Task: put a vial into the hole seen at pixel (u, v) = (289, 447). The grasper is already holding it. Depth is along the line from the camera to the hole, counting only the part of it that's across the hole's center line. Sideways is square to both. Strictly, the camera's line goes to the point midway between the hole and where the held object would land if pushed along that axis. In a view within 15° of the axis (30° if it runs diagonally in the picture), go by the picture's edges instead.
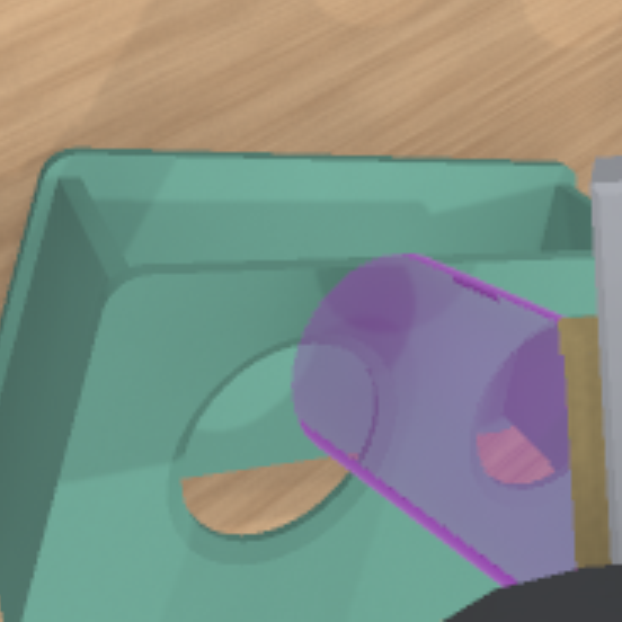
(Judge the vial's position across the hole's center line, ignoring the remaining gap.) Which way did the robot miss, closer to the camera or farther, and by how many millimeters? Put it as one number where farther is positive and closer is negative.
-6.5 mm
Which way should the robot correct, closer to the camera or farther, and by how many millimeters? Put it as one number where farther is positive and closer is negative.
+6.5 mm
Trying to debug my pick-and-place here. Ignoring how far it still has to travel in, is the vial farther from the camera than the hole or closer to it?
Closer
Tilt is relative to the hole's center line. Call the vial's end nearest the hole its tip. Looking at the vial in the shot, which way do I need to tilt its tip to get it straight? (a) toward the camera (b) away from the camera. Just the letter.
a
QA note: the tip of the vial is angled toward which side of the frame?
Left
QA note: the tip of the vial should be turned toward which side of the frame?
Right
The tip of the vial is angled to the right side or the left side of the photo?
It is angled to the left side.
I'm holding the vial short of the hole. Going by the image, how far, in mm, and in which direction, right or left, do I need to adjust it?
14.8 mm, left
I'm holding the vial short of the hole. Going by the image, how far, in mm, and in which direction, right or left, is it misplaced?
14.8 mm, right
